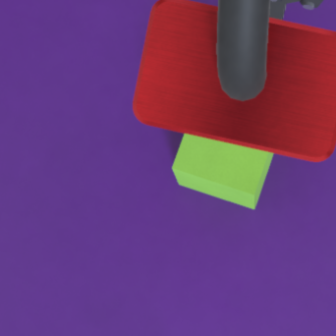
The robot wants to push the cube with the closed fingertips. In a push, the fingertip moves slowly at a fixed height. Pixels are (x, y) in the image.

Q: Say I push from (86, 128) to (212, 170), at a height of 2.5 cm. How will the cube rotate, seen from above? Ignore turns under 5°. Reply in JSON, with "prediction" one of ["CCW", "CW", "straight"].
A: {"prediction": "CCW"}
